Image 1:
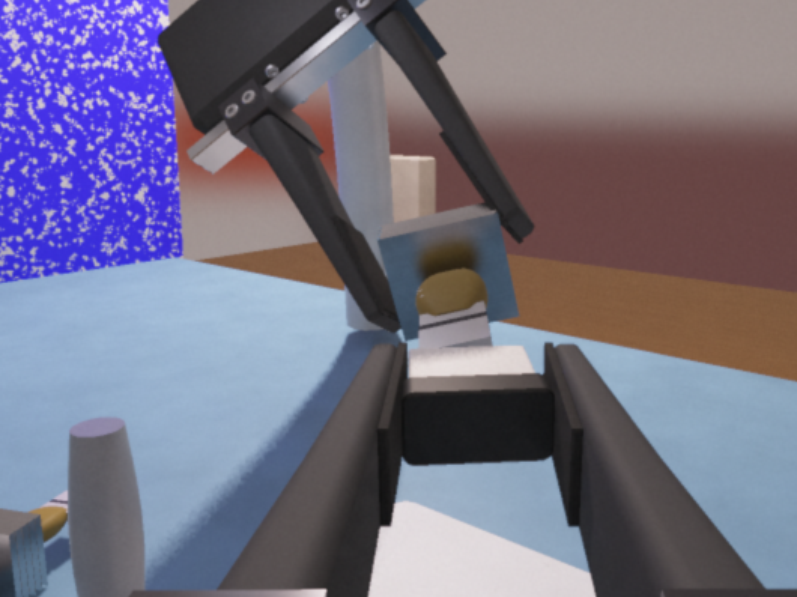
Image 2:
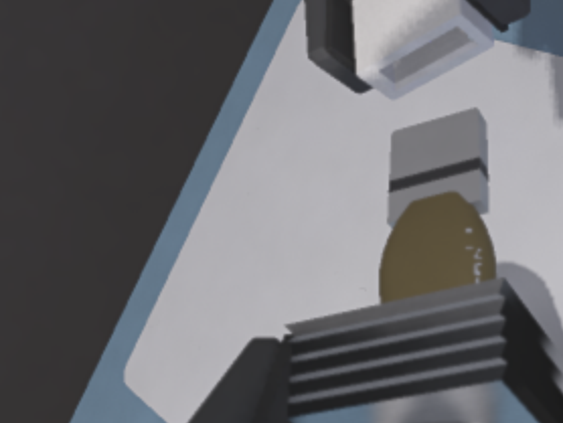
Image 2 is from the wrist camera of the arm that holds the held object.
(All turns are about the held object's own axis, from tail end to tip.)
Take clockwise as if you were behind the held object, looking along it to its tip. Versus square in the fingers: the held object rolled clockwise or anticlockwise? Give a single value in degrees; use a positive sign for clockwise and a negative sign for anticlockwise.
-25
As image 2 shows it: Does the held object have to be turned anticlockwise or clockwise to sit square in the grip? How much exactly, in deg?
25° clockwise
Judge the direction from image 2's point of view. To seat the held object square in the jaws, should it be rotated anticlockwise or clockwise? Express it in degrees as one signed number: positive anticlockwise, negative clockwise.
-25
